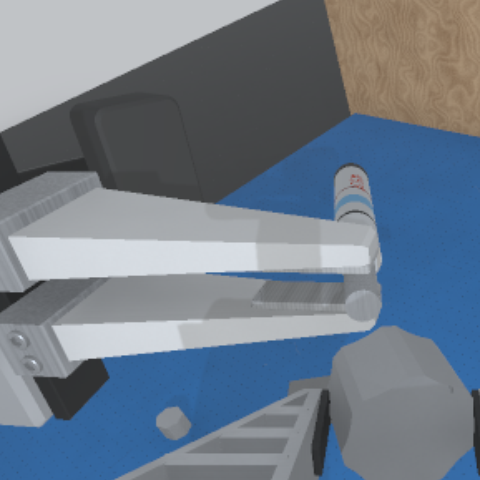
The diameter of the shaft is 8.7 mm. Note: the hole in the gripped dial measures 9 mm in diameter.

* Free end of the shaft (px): (362, 306)
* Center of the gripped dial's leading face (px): (385, 381)
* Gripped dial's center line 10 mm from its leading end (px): (399, 410)
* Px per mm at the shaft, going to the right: 4.2
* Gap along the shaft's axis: 31.0 mm
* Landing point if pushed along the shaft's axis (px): (375, 304)
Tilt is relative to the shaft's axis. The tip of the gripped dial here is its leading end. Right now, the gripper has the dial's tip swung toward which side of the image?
Left
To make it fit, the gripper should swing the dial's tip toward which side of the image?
Right
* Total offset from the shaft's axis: 3.0 mm
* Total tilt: 10.7°
